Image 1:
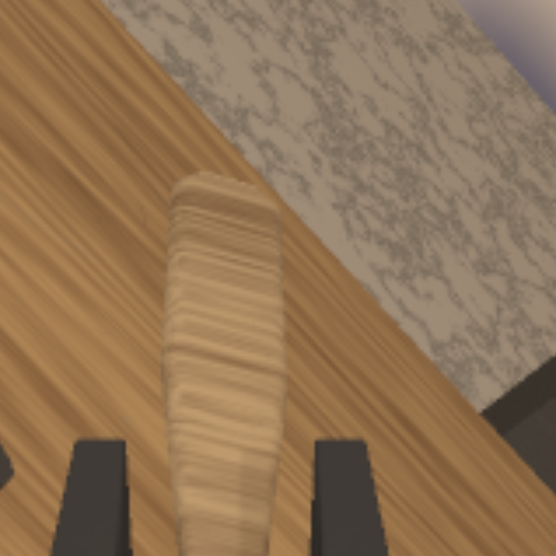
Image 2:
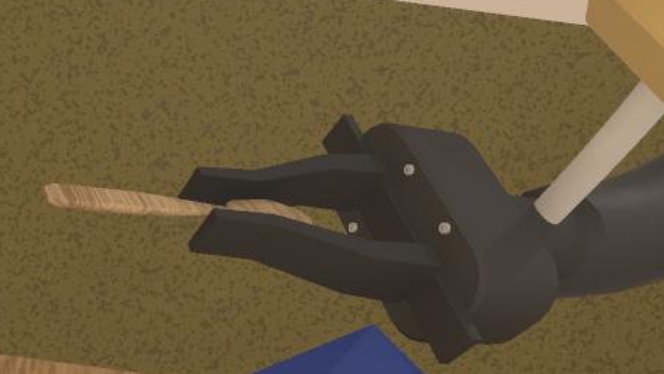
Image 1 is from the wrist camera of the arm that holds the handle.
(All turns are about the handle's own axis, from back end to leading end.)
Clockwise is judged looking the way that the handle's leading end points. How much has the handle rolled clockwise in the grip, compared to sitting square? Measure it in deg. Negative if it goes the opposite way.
18
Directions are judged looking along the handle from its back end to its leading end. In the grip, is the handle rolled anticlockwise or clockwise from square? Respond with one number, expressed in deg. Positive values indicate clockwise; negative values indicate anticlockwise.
18
